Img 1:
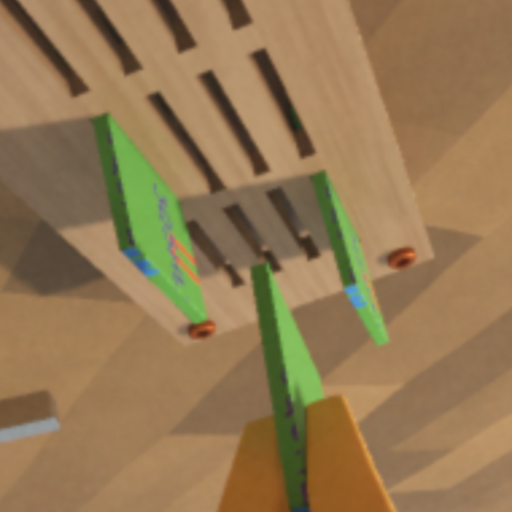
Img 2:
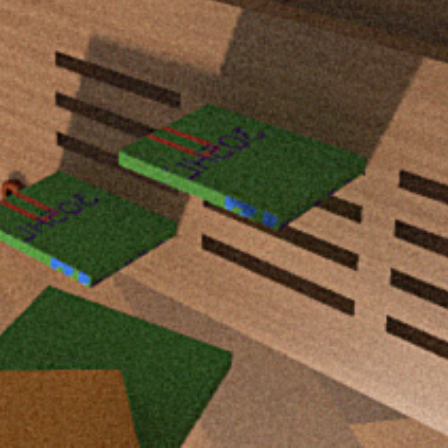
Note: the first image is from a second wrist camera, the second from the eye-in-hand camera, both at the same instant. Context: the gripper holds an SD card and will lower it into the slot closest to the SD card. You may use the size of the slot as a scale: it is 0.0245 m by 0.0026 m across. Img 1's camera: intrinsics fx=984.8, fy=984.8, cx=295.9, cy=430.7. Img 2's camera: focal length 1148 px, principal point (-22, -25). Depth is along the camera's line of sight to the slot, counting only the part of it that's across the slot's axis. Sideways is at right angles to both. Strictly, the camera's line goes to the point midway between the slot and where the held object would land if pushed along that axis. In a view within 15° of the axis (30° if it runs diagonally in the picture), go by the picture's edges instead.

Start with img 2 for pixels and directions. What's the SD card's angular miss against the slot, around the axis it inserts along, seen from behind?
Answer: 3 degrees clockwise

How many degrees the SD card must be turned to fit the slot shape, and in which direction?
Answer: 3° counterclockwise

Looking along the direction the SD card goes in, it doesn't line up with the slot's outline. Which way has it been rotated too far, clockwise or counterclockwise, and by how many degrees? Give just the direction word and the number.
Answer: clockwise 3

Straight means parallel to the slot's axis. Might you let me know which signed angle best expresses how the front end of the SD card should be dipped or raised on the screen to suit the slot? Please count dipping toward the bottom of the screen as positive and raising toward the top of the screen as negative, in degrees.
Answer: +11°

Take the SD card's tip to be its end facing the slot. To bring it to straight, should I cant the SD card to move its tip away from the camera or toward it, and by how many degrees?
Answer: Tip toward the camera, 11°
